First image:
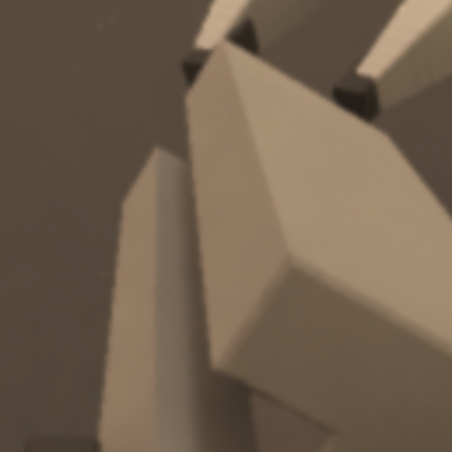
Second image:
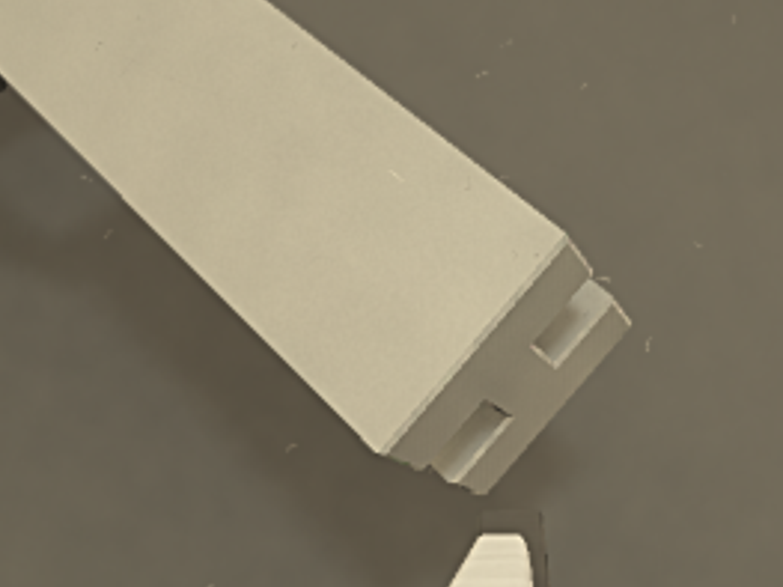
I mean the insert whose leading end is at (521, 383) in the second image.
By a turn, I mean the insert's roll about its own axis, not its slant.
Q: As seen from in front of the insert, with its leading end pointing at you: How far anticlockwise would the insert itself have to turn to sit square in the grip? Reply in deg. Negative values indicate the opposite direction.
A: -30

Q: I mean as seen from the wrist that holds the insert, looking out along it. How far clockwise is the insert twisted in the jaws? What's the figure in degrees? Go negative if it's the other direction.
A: 30

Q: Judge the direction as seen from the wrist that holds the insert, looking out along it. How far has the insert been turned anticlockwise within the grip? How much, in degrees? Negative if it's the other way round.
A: -30

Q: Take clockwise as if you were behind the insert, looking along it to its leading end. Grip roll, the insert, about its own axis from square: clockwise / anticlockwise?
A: Clockwise
